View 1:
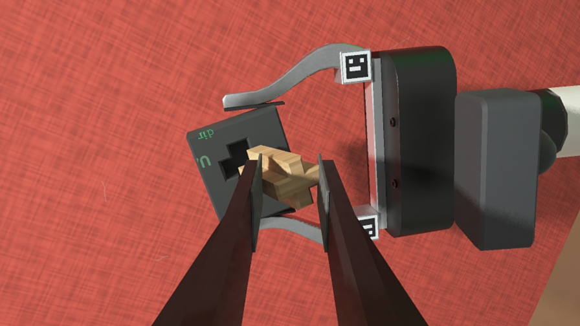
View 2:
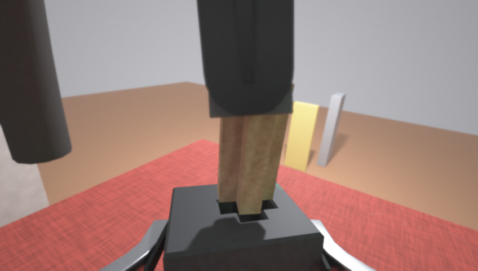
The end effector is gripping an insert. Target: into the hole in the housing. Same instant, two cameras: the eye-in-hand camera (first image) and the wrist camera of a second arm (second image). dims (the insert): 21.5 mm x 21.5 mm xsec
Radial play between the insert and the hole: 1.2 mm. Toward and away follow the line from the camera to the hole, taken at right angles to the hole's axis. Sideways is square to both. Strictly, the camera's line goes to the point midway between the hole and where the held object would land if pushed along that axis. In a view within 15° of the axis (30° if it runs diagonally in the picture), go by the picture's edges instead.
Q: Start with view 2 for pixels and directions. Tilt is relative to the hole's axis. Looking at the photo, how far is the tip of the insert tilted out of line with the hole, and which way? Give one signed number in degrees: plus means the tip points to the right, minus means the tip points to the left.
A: -4.2°
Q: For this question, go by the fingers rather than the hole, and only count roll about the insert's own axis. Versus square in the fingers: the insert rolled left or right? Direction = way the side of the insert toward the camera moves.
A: Right
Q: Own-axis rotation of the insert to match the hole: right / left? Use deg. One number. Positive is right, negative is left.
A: 2.6
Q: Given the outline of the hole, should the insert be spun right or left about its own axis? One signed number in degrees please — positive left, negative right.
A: -2.6
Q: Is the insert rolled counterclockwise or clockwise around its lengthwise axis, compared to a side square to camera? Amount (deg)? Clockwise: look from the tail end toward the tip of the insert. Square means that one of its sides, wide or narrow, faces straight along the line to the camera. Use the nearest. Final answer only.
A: 14.6 deg counterclockwise
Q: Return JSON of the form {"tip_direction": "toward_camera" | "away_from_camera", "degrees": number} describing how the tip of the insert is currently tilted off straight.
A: {"tip_direction": "away_from_camera", "degrees": 13.1}
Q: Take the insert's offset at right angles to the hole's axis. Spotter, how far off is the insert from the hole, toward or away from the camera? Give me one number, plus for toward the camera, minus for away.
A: +6.2 mm
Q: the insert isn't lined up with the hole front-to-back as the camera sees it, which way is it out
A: forward, toward the camera
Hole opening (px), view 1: (245, 163)
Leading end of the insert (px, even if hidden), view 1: (258, 167)
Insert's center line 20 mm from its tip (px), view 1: (274, 173)
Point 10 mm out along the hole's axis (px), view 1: (247, 168)
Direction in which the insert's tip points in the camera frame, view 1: [-0.42, -0.13, 0.90]
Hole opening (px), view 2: (246, 203)
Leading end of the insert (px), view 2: (244, 196)
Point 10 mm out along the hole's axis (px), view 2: (246, 182)
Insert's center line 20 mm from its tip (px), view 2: (249, 154)
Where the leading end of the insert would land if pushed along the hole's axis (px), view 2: (243, 211)
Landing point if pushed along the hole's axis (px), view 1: (257, 163)
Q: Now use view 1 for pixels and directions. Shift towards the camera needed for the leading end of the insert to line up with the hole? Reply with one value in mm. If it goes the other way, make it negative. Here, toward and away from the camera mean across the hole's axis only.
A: 3.1
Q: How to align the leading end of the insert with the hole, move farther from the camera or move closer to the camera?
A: Closer
